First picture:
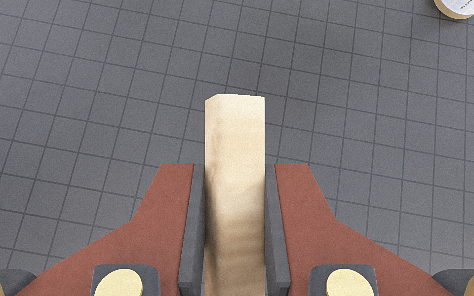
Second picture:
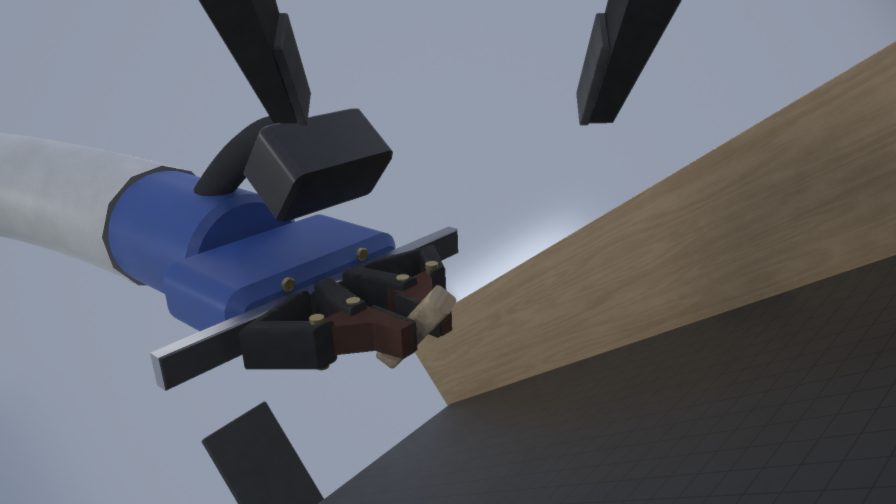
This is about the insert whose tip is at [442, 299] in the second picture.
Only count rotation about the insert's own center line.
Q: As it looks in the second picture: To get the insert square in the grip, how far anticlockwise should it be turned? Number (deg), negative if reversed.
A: -23
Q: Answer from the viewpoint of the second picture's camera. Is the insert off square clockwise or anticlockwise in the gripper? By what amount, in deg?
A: anticlockwise, 23 degrees
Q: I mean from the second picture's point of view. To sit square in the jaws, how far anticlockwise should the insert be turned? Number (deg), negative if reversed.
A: -23
